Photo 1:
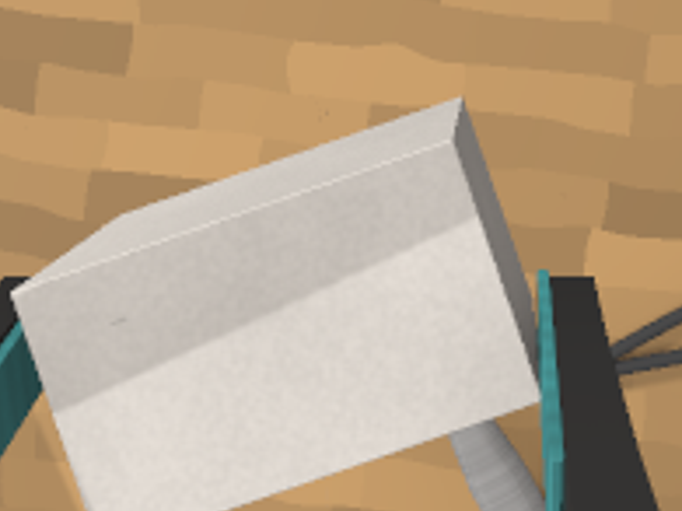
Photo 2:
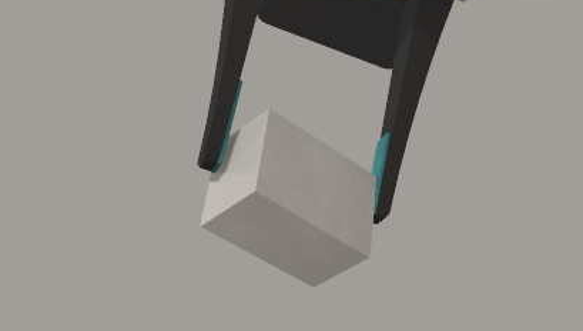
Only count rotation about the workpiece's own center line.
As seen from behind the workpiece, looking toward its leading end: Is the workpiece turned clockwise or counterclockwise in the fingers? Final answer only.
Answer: counterclockwise
